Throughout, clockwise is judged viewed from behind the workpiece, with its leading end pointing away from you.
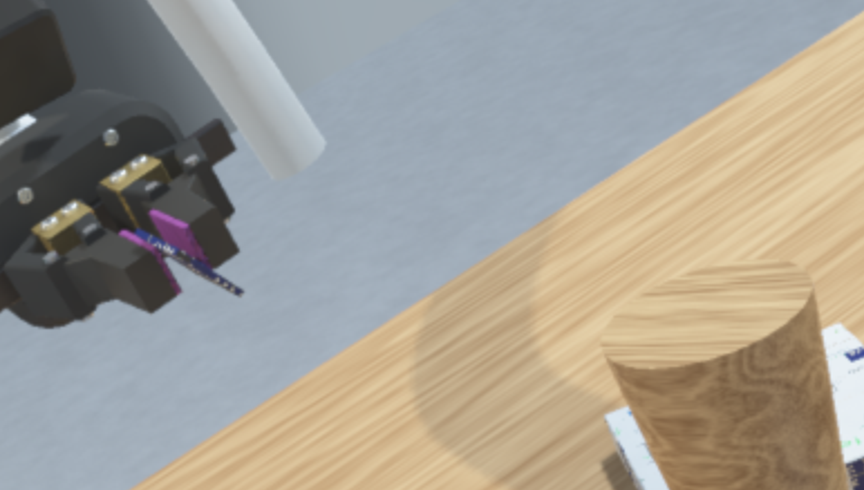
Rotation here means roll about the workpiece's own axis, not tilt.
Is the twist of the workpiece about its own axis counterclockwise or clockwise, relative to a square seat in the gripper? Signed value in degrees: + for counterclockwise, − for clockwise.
-26
